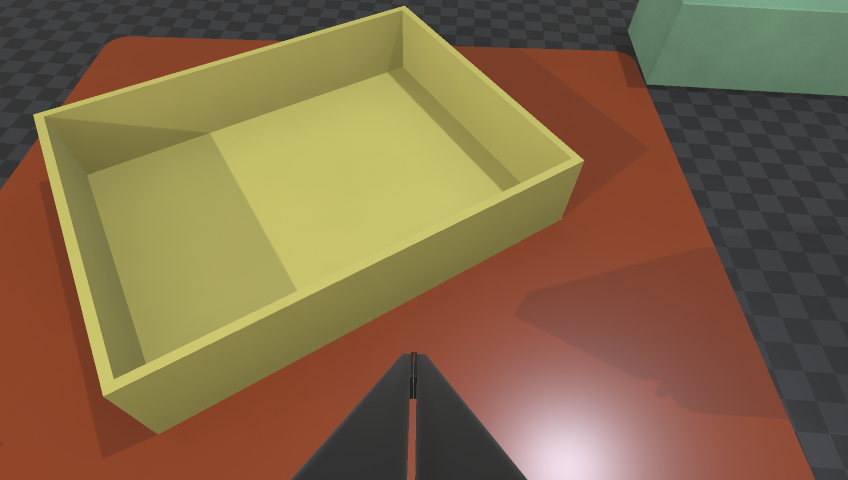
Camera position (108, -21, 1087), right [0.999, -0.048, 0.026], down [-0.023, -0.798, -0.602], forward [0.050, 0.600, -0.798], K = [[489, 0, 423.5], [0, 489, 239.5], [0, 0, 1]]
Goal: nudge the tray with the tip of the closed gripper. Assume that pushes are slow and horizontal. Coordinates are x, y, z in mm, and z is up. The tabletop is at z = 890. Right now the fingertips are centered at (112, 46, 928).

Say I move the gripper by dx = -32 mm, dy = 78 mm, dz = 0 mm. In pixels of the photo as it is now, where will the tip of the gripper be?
(334, 195)

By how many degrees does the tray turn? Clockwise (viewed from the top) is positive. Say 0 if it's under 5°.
0
